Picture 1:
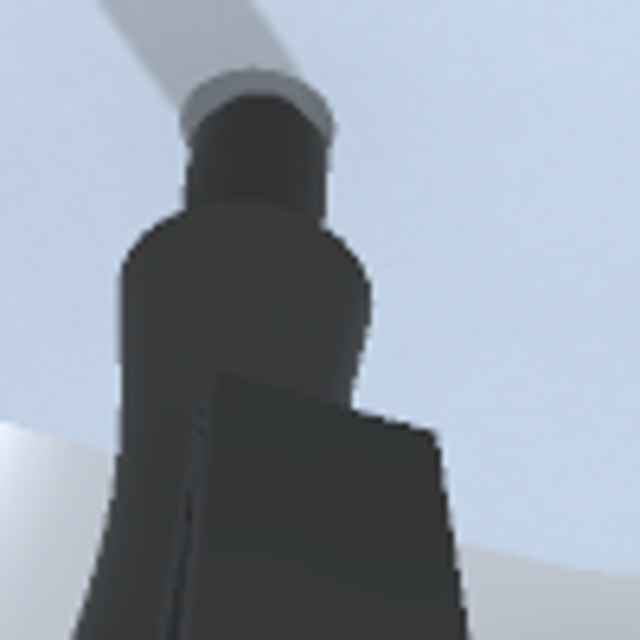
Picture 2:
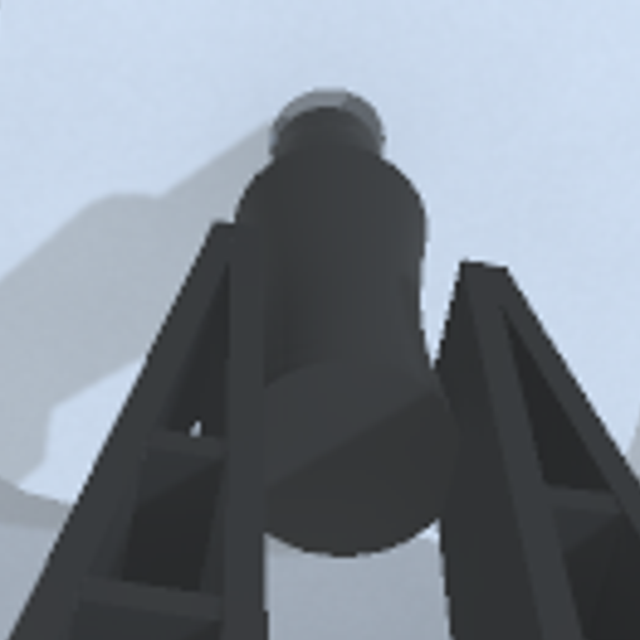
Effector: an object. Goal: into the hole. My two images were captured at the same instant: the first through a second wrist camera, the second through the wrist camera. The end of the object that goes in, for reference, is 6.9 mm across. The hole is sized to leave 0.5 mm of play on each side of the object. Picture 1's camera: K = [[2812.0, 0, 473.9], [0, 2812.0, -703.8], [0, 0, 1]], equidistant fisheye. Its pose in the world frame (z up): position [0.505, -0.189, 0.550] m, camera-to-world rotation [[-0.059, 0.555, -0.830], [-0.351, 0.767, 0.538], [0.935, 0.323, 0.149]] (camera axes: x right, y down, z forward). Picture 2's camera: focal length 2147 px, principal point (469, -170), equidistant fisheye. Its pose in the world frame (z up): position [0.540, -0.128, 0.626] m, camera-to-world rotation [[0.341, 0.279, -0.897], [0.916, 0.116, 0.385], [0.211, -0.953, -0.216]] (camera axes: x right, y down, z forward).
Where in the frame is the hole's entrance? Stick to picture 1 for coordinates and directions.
(257, 127)
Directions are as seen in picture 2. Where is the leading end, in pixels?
(324, 141)
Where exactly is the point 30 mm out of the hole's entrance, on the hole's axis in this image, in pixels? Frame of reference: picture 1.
(216, 584)
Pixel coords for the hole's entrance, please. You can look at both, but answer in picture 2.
(326, 142)
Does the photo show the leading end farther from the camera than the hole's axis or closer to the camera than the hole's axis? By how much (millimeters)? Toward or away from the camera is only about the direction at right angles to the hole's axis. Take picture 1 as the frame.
Closer, 0.2 mm
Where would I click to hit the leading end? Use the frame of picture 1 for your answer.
(261, 129)
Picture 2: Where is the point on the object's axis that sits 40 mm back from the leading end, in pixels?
(345, 461)
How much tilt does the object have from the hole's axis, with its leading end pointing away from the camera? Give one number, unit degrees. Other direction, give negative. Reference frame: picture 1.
6
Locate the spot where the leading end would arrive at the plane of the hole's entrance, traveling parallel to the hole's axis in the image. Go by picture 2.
(324, 139)
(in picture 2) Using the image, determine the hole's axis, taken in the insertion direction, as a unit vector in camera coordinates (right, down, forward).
[-0.18, -0.26, 0.95]
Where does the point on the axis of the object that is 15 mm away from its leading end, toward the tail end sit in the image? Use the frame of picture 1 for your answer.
(242, 318)
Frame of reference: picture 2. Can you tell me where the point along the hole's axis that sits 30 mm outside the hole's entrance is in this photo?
(394, 356)
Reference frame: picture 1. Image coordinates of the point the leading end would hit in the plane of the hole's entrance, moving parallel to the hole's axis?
(262, 125)
